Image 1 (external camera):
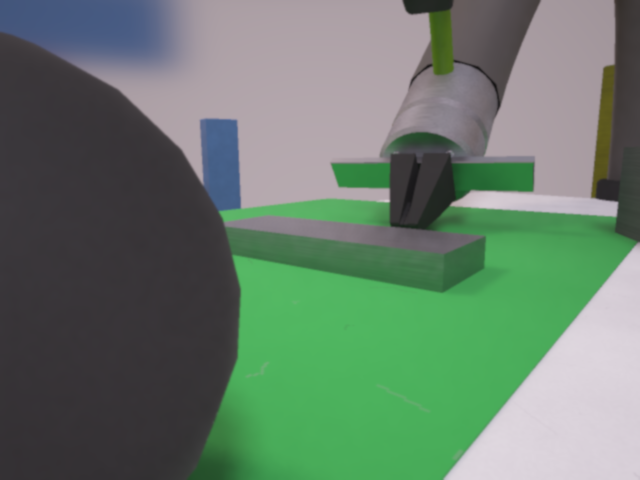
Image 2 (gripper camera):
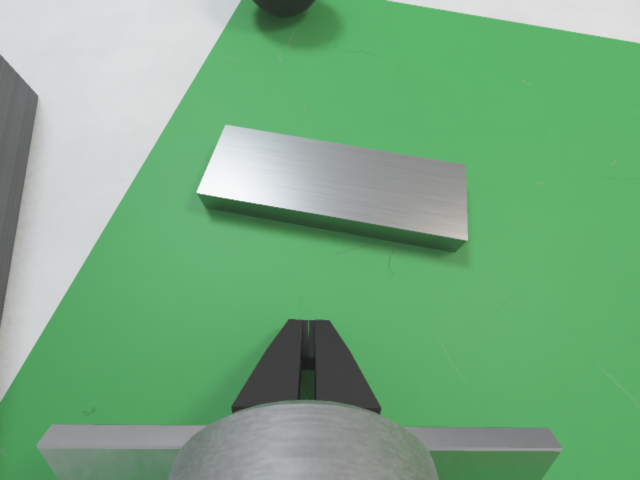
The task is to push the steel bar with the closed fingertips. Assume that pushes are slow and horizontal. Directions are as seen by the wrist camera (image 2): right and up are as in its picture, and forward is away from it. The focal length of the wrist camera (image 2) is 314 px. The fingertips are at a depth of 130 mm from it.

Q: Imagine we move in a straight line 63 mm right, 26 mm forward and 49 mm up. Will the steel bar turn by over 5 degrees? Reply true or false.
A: true

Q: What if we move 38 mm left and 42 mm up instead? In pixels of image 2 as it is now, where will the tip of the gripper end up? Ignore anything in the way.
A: (217, 223)
